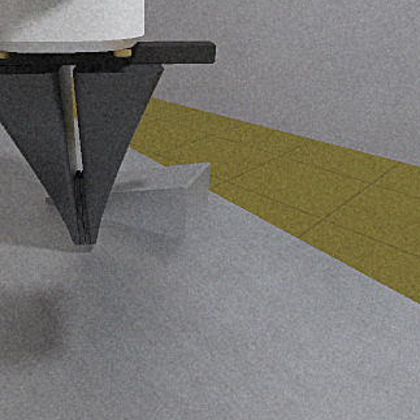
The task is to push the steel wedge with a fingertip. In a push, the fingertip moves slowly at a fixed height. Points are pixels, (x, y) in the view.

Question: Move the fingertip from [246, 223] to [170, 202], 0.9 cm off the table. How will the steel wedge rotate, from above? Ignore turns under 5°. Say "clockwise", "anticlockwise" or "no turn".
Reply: no turn
